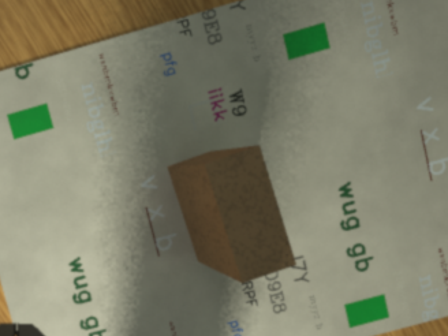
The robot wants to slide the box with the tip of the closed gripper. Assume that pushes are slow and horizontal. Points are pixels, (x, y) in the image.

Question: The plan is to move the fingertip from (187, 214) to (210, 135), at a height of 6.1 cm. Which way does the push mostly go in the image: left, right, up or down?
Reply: up

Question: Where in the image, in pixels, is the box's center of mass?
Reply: (225, 210)

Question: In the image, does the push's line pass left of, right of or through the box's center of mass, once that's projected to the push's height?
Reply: Left of it

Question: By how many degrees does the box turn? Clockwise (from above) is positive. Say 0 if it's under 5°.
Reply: 17
